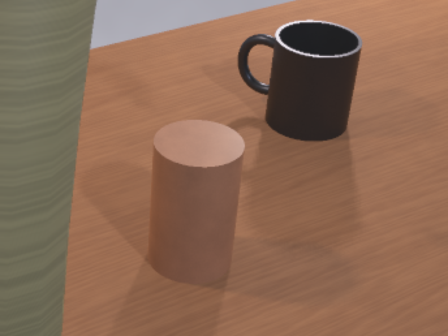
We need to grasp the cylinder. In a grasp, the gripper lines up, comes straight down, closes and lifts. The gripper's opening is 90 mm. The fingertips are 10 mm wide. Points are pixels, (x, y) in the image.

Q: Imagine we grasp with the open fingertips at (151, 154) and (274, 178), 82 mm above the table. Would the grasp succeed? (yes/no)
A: yes
